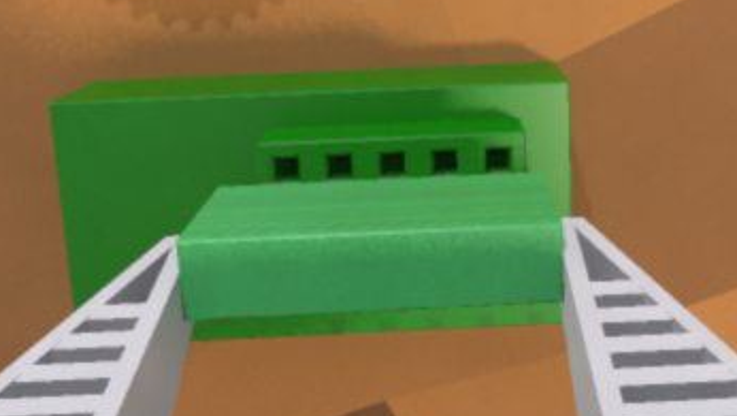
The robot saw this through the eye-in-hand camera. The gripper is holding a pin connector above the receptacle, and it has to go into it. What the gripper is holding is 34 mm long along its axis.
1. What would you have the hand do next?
It's lined up and straight, so guide it straight in.
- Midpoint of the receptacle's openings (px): (392, 165)
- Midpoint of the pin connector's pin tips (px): (387, 185)
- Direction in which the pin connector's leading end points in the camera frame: [-0.04, -0.19, 0.98]
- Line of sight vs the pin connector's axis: 16.3°
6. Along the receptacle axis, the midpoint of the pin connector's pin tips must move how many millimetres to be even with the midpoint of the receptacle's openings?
Can't tell exactly when looking along the axis: about 0 to 16 mm. A look from the side would help.
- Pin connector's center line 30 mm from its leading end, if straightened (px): (373, 259)
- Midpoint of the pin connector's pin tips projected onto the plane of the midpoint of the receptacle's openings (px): (390, 167)
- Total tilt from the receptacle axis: 0.3°
